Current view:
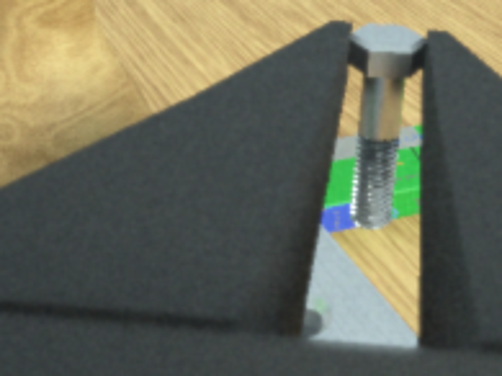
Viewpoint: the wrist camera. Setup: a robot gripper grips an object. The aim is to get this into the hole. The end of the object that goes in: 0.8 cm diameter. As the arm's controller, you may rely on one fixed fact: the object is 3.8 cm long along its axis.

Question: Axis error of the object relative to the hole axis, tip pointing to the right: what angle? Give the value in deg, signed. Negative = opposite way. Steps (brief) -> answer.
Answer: Tip at (370, 218)
30 mm back along its center line: (384, 74)
If it were straight, that would be at (374, 79)
The difference has a component of 10.4 px to the right
At about 5.66 px/mm, that's 10.4 / 5.66 = 1.8 mm
Its tail end leans asin(1.8 / 30) = 3° that way, so its tip points to the left
Answer: -3
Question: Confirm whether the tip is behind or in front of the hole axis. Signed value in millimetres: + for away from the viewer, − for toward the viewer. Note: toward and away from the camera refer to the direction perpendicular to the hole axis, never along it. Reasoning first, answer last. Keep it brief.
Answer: Tip at (370, 218), hole at (302, 316)
Gap along the axis ≈ 21.6 mm
Pushed straight in, it lands at (367, 305)
Its miss has a component of 9.2 px away from the viewer
Scale that way ≈ 3.65 px/mm
Offset = 9.2 / 3.65 = 2.5 mm
Answer: 2.5
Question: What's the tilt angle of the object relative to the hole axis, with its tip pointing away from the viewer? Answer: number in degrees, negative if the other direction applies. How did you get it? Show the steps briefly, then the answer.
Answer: If it were straight, the object would be seen about 52° from end-on
It's seen about 57° from end-on
Its tail end leans 57 - 52 = 5° away from the viewer, so its tip points toward the viewer
Answer: -5
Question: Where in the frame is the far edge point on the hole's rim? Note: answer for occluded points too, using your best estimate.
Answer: (303, 301)
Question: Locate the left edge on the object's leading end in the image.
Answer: (350, 218)
